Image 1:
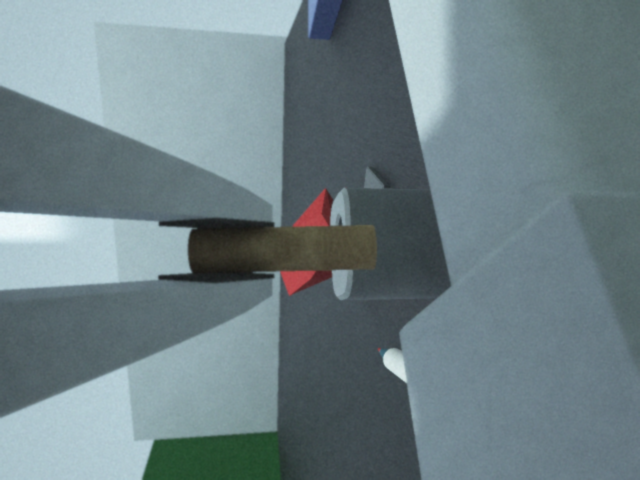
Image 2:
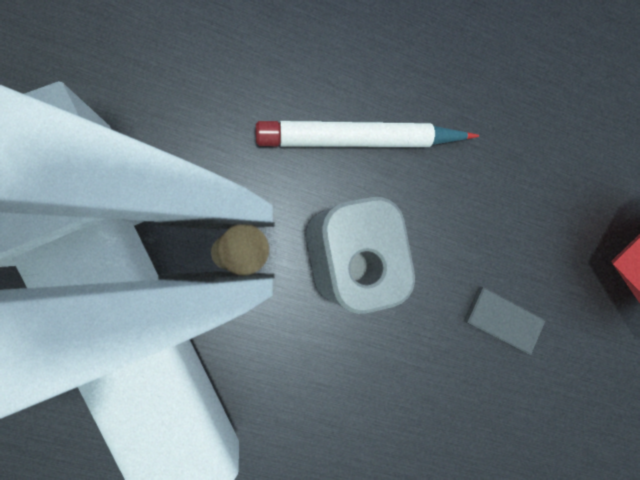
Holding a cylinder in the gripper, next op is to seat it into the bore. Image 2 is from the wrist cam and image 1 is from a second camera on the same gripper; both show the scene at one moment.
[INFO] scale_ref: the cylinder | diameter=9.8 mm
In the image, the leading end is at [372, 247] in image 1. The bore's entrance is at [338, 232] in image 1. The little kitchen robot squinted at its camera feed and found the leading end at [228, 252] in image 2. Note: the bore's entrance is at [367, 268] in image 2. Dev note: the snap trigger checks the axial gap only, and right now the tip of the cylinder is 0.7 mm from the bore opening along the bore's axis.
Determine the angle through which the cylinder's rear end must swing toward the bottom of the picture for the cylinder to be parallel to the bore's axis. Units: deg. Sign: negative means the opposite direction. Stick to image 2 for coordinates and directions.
1
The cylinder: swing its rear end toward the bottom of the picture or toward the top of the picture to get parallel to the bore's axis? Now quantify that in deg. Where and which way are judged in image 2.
1 deg down
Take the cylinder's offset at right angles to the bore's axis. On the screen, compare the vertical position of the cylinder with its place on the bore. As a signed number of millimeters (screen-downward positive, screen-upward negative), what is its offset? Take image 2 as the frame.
-4.8 mm
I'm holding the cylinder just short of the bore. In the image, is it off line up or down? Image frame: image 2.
up
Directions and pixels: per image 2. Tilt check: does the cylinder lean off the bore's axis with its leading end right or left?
Left
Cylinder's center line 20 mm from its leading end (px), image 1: [281, 249]
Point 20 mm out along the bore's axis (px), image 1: [275, 232]
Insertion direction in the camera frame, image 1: [0.99, 0.00, 0.15]
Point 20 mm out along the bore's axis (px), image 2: [390, 271]
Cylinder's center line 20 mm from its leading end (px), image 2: [235, 251]
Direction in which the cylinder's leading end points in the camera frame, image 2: [-0.29, 0.04, 0.96]
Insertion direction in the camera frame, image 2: [-0.18, 0.02, 0.98]
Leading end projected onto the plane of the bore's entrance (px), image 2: [229, 252]
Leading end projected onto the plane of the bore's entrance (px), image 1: [375, 247]
